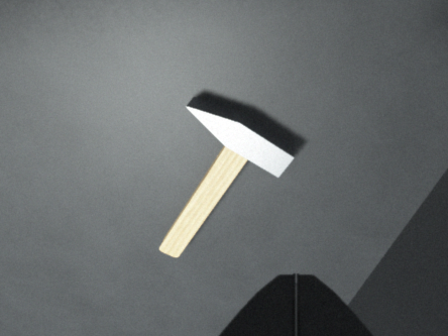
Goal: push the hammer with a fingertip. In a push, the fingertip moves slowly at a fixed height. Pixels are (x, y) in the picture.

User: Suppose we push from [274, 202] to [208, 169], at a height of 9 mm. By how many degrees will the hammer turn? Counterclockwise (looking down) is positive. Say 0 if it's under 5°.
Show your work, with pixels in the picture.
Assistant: In the picture, it goes mostly left.
The center of mass is at [244, 145].
The push's line passes below the center of mass.
Pushing left, below the center of mass, turns it clockwise.
Answer: -32
